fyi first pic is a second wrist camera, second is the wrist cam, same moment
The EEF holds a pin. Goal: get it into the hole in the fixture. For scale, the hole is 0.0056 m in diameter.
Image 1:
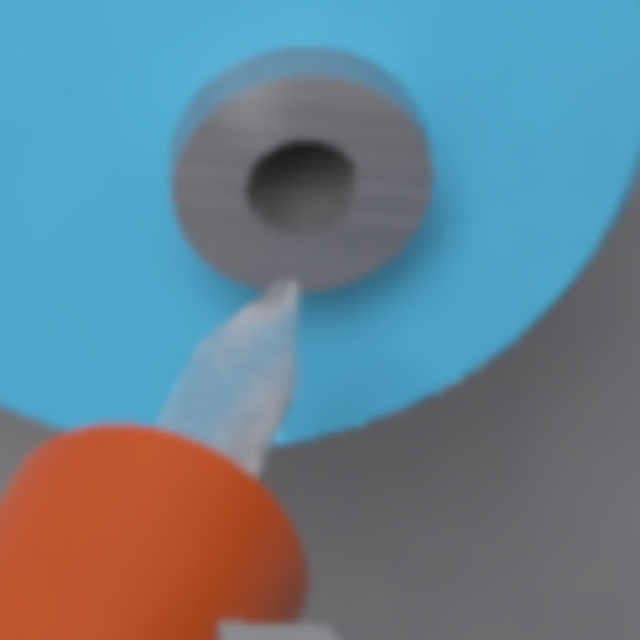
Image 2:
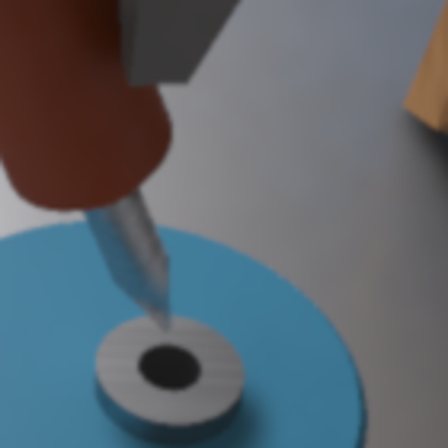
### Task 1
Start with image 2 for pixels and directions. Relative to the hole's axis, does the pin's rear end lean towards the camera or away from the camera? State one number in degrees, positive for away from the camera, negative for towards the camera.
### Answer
-5

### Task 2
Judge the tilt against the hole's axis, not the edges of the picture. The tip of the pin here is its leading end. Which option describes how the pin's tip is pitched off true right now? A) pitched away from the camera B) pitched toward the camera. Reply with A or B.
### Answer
A

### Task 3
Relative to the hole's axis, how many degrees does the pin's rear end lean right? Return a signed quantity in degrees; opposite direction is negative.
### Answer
-20

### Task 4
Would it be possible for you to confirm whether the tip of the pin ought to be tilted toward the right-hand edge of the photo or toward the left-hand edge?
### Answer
It ought to be tilted toward the left-hand edge.

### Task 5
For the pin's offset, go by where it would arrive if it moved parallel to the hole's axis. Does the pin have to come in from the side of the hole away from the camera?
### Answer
No
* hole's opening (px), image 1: (302, 187)
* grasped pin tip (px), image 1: (290, 285)
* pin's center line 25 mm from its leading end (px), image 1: (124, 610)
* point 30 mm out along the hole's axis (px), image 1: (368, 588)
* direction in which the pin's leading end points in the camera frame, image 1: [0.40, -0.57, 0.72]
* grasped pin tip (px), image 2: (166, 327)
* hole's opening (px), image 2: (169, 367)
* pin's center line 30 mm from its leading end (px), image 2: (52, 64)
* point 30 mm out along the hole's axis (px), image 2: (197, 93)
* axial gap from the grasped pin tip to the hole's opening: 6.4 mm
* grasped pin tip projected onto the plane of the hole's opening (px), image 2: (161, 380)
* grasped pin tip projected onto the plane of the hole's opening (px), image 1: (279, 212)

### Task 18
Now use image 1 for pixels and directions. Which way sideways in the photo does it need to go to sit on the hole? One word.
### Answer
right
